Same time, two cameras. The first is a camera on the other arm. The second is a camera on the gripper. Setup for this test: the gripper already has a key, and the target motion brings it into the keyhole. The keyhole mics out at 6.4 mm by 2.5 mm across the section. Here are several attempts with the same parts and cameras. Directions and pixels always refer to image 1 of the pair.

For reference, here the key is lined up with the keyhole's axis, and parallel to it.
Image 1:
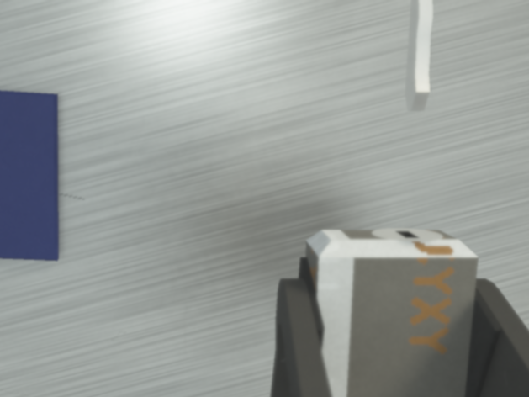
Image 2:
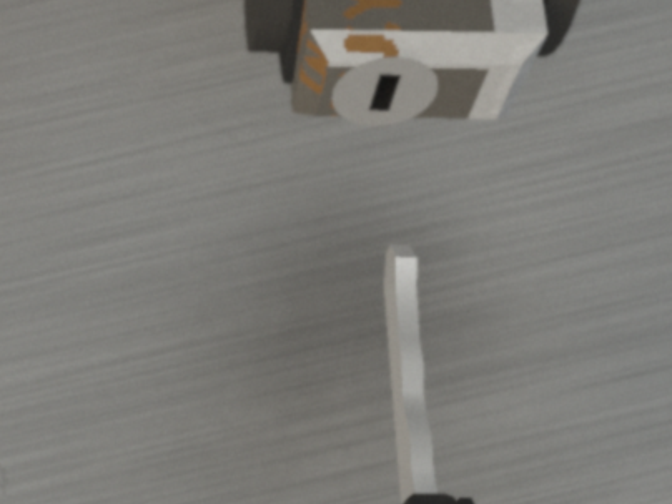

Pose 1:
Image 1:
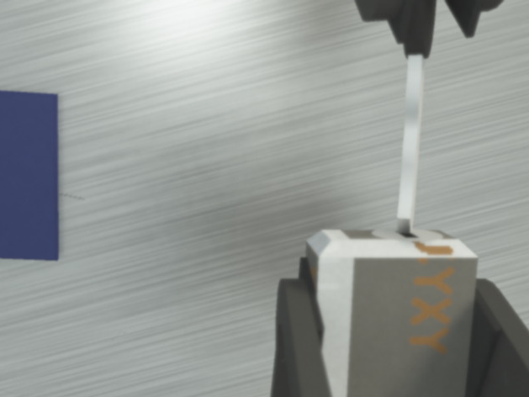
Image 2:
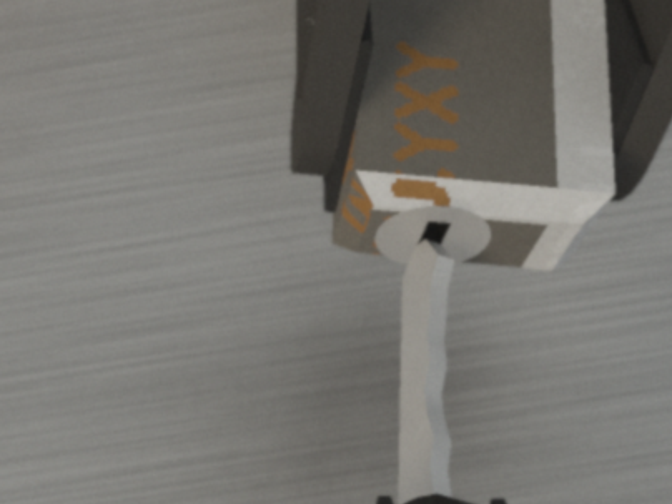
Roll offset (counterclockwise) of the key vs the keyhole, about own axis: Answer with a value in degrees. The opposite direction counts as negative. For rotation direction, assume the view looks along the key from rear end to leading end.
-24
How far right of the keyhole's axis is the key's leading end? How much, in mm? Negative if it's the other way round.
0
